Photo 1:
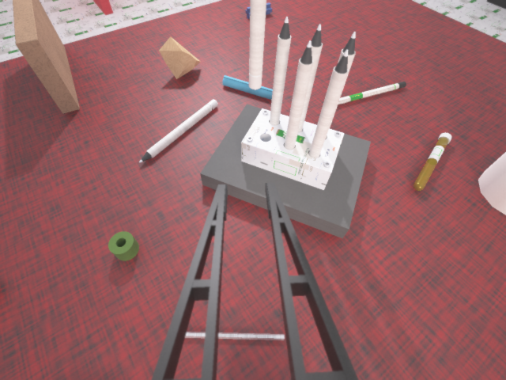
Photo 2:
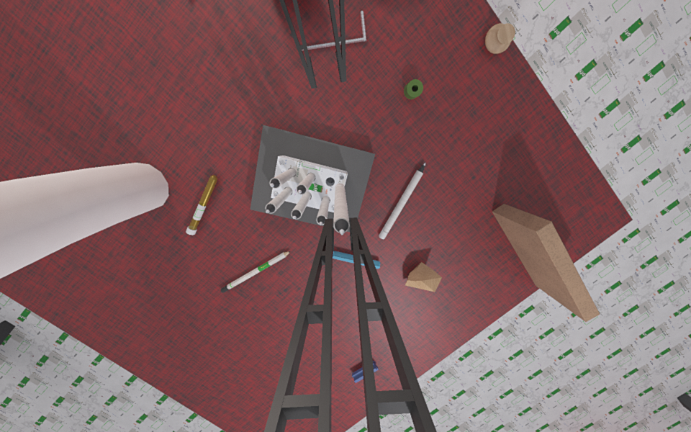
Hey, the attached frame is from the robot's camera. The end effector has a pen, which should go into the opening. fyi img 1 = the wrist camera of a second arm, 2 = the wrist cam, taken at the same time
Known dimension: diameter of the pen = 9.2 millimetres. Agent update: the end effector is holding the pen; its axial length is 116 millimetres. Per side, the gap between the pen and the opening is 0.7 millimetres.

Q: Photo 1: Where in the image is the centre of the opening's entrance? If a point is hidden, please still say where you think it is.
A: [265, 137]
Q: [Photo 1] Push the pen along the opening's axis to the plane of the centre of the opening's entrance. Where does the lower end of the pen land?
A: [253, 137]
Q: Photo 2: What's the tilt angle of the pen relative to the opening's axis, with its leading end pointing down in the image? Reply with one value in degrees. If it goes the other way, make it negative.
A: -2
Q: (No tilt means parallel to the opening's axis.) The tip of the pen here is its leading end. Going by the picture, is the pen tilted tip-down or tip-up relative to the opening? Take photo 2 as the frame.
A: tip-up
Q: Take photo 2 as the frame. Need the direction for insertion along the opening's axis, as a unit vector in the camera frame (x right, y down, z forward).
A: [-0.03, -0.28, 0.96]
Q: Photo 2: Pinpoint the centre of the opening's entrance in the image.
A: [330, 181]
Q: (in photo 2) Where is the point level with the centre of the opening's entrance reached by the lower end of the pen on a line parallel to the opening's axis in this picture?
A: [339, 179]
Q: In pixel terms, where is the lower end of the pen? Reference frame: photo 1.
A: [255, 86]
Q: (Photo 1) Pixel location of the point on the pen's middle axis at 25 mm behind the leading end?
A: [256, 53]
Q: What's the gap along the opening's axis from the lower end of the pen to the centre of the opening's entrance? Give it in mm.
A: 53.1 mm
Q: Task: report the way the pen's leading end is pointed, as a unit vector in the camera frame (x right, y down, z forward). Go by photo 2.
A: [-0.03, -0.31, 0.95]
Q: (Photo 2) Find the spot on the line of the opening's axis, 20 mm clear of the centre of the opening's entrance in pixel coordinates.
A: [329, 184]
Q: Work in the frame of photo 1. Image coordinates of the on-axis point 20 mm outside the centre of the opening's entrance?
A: [267, 120]
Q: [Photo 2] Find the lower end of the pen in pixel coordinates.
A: [339, 187]
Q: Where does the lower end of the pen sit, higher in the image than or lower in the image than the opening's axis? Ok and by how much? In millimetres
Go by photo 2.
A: Higher, 2.4 mm
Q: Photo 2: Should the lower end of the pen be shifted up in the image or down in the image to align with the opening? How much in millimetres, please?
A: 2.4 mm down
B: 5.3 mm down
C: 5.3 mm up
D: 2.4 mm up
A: A
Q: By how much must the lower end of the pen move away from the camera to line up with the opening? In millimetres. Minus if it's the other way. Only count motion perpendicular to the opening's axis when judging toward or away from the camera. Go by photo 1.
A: 1.4
